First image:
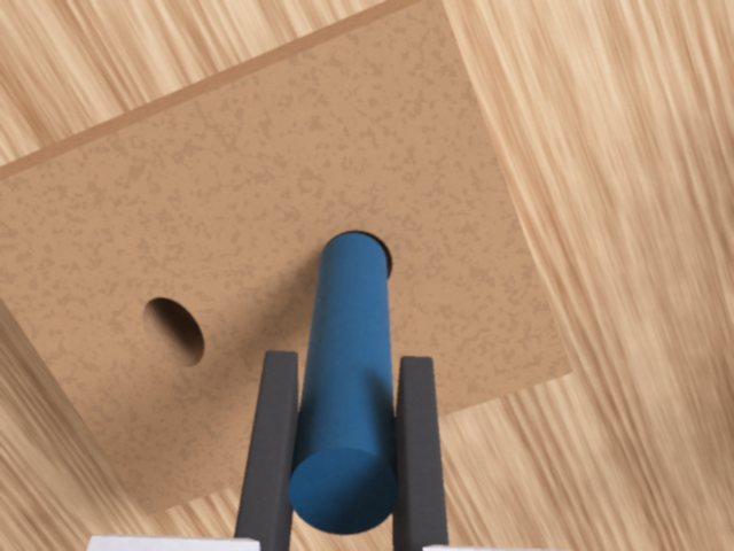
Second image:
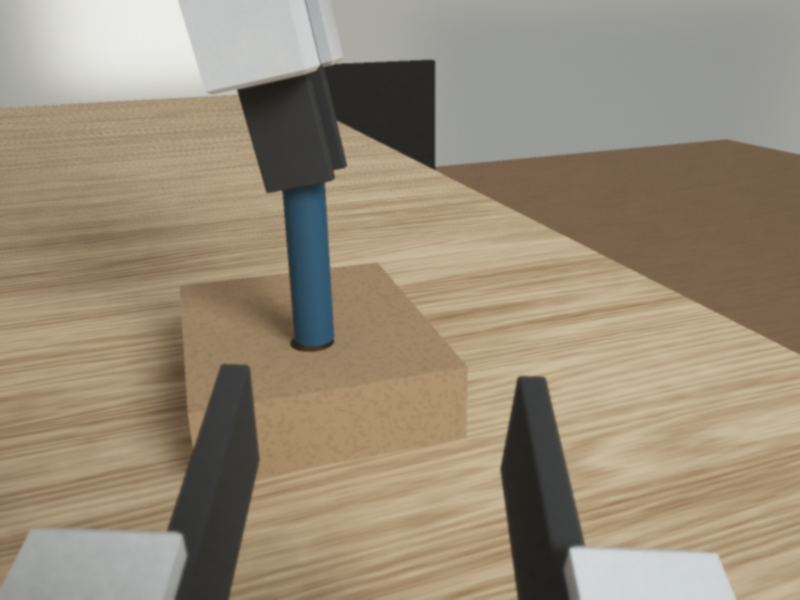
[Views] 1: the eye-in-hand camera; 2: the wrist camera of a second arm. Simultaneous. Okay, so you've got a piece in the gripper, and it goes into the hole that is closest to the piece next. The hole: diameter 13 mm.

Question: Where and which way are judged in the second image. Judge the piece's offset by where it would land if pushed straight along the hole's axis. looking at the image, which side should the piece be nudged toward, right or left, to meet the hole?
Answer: left

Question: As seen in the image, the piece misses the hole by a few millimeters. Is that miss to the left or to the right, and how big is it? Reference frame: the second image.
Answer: To the right, 1 mm

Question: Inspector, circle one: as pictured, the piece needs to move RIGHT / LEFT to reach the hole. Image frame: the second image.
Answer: Left
